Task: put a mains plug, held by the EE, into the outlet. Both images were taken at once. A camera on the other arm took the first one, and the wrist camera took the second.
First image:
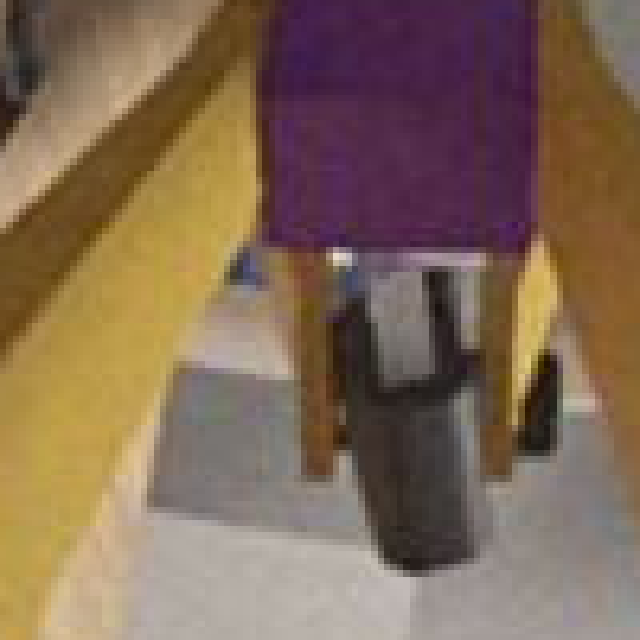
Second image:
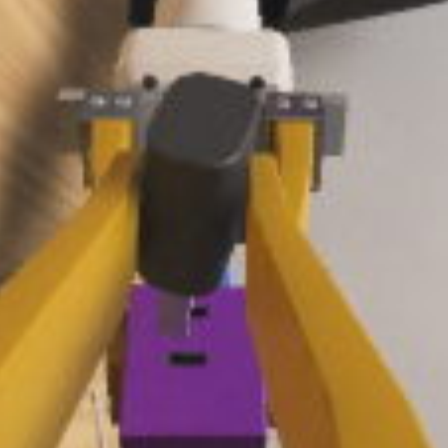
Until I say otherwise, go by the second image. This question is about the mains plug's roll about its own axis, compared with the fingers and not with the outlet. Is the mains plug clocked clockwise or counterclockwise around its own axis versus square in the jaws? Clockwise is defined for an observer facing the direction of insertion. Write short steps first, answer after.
Across its tip, its midline runs from [165, 307] to [195, 316]
Square in the fingers, that would run from [165, 310] to [196, 313]
So it's rolled about 14° clockwise
Answer: clockwise
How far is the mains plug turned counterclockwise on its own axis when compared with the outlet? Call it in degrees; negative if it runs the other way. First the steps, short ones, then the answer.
Across its tip, its midline runs from [165, 307] to [195, 316]
Matched to the outlet, that would run from [165, 310] to [196, 312]
So it's rolled about 16° clockwise
Answer: -16
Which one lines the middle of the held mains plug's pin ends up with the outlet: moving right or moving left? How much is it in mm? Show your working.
Tip at [180, 311], outlet at [187, 334]
Gap along the axis ≈ 8.6 mm
Pushed straight in, it lands at [181, 338]
Its miss has a component of 6.7 px left
Scale that way ≈ 4.76 px/mm
Offset = 6.7 / 4.76 = 1.4 mm
Answer: 1.4 mm right
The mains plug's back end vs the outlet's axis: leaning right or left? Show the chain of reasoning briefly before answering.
Tip at [180, 311]
50 mm back along its center line: [204, 119]
If it were straight, that would be at [176, 115]
The difference has a component of 28.3 px right
At about 6.0 px/mm, that's 28.3 / 6.0 = 4.7 mm
Its back end leans asin(4.7 / 50) = 5° that way, so its tip points left
Answer: right
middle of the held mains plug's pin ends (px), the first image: [381, 234]
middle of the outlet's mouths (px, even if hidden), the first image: [390, 182]
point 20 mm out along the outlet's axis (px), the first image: [393, 311]
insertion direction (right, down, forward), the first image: [0.01, -0.83, -0.55]
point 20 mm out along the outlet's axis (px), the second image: [186, 269]
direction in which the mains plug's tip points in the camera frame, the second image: [-0.13, 0.69, 0.71]
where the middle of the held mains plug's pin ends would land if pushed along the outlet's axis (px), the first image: [379, 176]
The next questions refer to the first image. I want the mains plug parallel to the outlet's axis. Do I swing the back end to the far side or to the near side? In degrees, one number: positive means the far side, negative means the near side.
0
